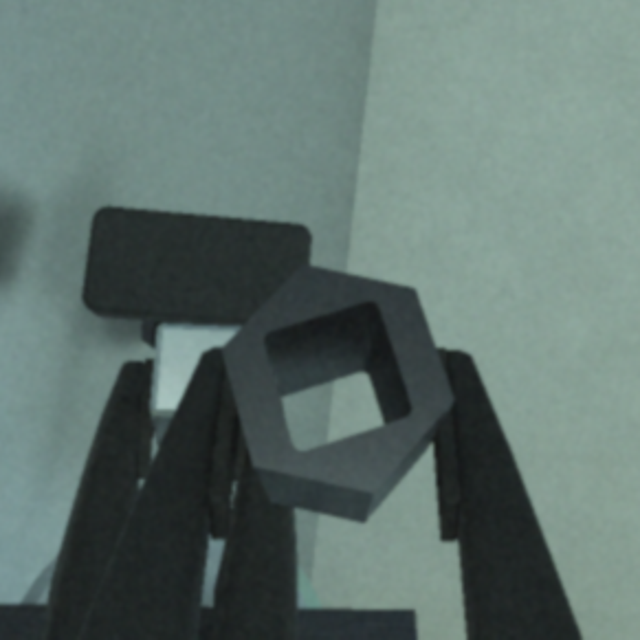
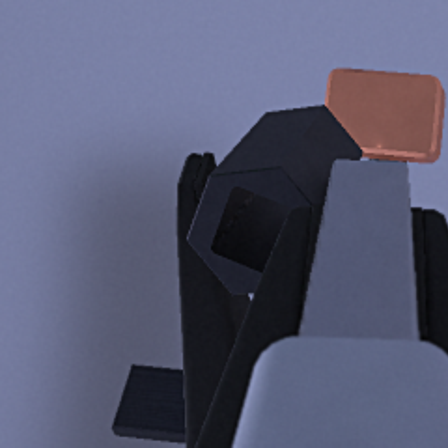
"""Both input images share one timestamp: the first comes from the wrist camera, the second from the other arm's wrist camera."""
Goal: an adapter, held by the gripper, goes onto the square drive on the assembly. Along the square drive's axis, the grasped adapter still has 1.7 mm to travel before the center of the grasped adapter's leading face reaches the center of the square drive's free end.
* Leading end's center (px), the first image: [336, 430]
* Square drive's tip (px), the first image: [199, 369]
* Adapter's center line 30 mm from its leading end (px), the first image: [336, 390]
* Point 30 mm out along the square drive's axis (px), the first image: [204, 328]
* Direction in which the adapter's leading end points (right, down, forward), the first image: [-0.03, 0.41, 0.91]
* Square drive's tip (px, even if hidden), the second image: [369, 195]
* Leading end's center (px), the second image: [256, 232]
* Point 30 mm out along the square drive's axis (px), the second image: [372, 146]
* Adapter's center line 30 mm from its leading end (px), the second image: [294, 173]
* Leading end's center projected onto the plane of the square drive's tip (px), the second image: [255, 236]
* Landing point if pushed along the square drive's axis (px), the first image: [334, 431]
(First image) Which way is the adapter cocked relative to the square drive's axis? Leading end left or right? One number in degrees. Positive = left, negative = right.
-7
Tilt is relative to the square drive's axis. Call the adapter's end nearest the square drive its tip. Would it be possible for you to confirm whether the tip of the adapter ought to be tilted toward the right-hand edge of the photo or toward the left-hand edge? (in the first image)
It ought to be tilted toward the left-hand edge.
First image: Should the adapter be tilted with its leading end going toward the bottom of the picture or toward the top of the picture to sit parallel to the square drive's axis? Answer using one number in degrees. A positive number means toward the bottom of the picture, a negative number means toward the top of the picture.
-2
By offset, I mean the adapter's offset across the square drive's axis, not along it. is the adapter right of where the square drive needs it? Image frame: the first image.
yes
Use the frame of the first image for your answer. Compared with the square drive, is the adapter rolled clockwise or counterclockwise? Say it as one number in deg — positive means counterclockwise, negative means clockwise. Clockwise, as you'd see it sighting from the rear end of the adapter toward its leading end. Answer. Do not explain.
19
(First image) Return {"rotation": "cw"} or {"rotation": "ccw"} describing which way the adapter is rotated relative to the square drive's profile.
{"rotation": "ccw"}
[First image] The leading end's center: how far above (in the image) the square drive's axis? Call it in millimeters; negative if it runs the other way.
-8.0
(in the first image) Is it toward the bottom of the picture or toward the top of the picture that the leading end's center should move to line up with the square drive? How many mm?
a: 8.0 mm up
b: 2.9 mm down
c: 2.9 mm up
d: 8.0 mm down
a
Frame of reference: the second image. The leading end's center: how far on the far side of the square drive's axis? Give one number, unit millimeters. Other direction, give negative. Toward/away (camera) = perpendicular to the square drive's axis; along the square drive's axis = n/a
11.2
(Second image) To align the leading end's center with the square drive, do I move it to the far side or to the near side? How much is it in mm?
Near side, 11.2 mm
